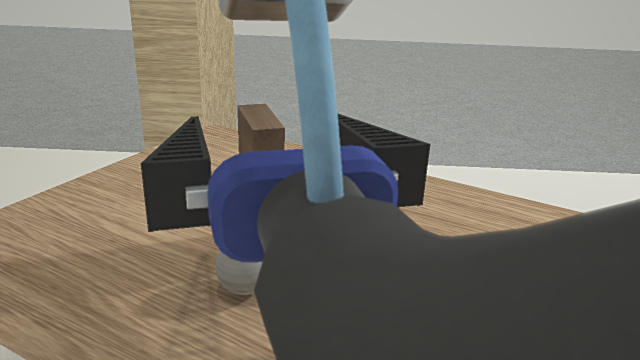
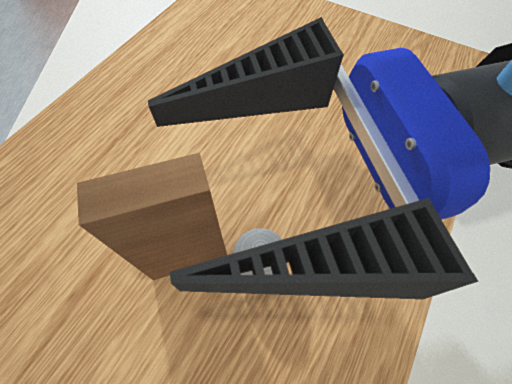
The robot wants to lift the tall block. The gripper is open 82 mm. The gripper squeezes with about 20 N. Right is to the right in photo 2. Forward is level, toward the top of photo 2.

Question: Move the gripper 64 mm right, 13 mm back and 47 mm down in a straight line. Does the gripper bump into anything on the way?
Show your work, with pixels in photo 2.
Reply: Path of the gripper's tip: (162, 185) to (295, 247)
Height above the table: 100 mm to 54 mm
Nothing is in the way.
Answer: No.
